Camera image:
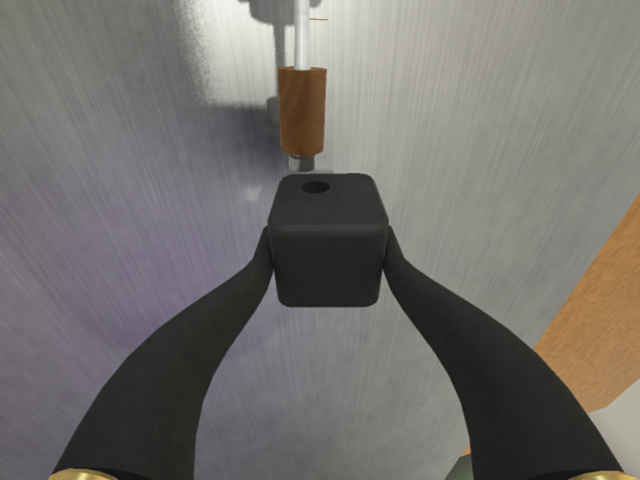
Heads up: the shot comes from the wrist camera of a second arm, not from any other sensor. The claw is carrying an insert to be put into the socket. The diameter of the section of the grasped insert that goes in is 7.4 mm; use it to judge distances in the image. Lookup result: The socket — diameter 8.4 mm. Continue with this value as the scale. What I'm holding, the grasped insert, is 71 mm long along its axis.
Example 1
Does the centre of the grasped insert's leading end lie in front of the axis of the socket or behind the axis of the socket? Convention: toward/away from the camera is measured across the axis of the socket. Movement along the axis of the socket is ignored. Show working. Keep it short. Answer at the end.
Tip at (302, 167), socket at (315, 187)
Gap along the axis ≈ 5.2 mm
Pushed straight in, it lands at (303, 184)
Its miss has a component of 2.7 px away from the viewer
Scale that way ≈ 1.42 px/mm
Offset = 2.7 / 1.42 = 1.9 mm
Answer: behind
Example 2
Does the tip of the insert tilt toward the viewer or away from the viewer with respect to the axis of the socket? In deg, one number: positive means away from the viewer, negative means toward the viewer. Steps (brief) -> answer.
If it were straight, the insert would be seen about 70° from end-on
It's seen about 70° from end-on
Its back end leans 70 - 70 = 0°
Answer: 0
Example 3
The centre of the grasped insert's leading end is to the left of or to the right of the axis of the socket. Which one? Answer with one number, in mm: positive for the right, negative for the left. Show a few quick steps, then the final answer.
Tip at (302, 167), socket at (315, 187)
Gap along the axis ≈ 5.2 mm
Pushed straight in, it lands at (303, 184)
Its miss has a component of 11.9 px to the left
Scale that way ≈ 3.47 px/mm
Offset = 11.9 / 3.47 = 3.4 mm
Answer: -3.4
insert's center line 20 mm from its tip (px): (302, 87)
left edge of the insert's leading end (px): (289, 167)
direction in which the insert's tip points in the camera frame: [-0.03, 0.82, 0.57]
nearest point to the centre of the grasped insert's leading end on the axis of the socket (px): (314, 169)
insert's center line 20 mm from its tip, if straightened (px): (298, 87)
